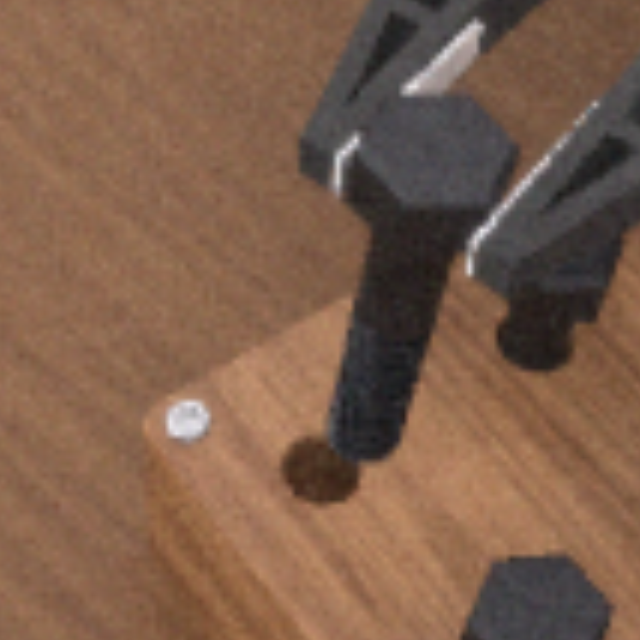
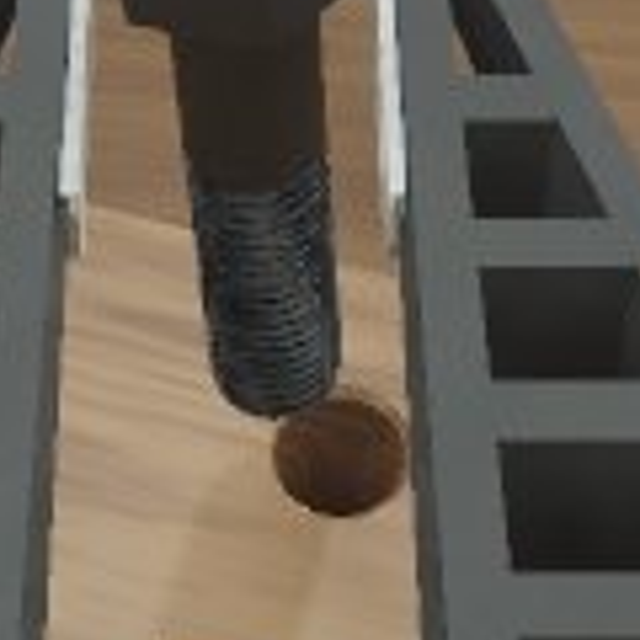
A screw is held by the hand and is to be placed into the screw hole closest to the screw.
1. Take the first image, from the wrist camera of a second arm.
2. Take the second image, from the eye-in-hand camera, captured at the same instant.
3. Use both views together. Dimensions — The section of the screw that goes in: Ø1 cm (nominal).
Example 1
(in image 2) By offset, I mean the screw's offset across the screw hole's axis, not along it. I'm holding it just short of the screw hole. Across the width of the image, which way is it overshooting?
To the left.
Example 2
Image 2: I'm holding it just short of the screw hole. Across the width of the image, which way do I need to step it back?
To the right.
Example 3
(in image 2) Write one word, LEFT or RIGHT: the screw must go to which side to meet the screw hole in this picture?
RIGHT
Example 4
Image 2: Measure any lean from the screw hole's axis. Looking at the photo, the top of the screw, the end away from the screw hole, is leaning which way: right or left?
left
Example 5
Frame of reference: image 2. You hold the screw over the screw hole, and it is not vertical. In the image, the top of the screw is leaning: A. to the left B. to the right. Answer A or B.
A
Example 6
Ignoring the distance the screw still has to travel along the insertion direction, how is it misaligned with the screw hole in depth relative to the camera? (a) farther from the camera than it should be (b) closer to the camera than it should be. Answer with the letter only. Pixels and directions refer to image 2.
b
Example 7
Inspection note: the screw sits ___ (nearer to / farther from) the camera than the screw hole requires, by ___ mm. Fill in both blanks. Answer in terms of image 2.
Nearer to, 1 mm
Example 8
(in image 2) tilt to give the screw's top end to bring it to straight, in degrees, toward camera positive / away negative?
-2°
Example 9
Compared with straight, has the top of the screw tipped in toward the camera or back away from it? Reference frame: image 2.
It has tipped 2 degrees in toward the camera.
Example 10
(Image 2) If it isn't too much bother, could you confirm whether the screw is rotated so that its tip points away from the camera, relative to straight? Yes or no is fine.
Yes
